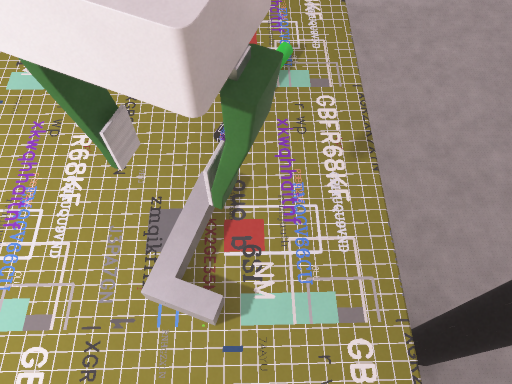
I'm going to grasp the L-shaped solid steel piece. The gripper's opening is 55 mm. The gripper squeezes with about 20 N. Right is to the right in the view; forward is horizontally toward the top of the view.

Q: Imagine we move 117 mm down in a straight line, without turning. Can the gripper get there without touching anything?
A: Yes
